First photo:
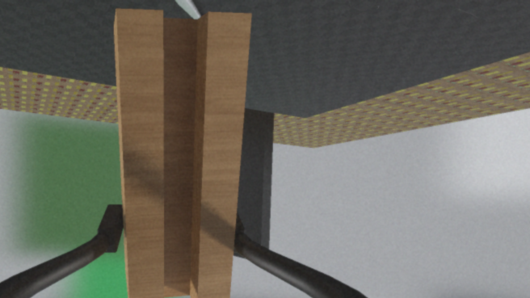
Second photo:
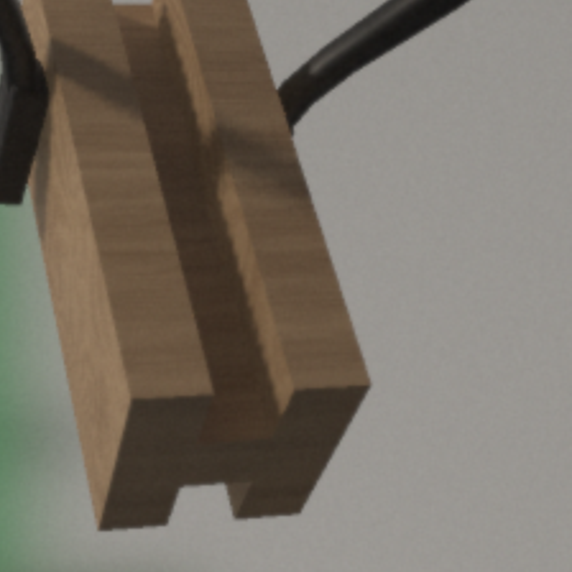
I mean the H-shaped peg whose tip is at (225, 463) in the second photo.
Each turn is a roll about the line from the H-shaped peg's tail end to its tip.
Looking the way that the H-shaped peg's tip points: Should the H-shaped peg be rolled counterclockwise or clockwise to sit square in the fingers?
Counterclockwise
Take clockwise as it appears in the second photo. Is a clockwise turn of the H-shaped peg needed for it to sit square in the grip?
Yes
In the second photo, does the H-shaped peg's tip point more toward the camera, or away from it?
Toward
